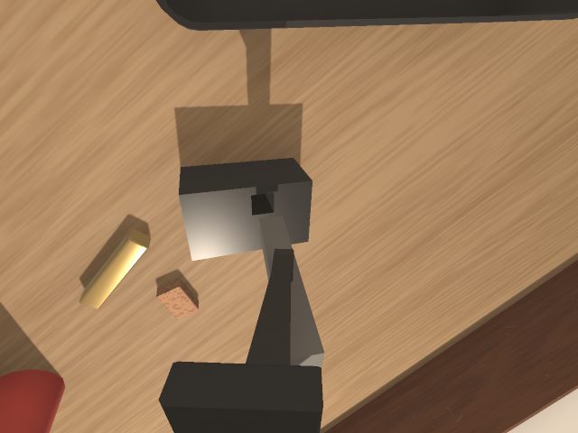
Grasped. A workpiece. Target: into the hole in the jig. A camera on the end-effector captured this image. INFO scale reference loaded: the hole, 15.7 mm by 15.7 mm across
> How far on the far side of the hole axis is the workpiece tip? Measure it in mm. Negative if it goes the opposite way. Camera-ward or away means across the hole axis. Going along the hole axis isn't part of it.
4.2

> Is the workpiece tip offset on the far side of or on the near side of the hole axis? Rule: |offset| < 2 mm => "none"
far side

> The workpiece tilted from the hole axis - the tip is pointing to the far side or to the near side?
near side

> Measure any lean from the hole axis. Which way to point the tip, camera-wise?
Away from the camera.

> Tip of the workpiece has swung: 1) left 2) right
2

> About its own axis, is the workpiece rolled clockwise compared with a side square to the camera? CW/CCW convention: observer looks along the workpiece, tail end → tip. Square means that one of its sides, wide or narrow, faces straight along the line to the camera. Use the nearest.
yes

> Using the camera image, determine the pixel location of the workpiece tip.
(271,226)

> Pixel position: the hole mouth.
(263,204)

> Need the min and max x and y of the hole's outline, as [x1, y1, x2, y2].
[251, 192, 274, 215]

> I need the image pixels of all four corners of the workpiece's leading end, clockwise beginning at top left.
(259,218), (282,216), (282,234), (260,236)

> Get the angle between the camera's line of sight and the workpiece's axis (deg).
39

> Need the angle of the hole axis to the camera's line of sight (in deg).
31

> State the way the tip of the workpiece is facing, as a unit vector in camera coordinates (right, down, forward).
[-0.21, -0.58, 0.78]

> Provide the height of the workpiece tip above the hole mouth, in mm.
21.9

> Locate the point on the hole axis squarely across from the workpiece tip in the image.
(270,220)

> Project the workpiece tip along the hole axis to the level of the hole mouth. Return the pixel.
(263,209)

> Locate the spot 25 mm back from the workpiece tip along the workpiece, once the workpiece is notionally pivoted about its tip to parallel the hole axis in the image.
(281,250)
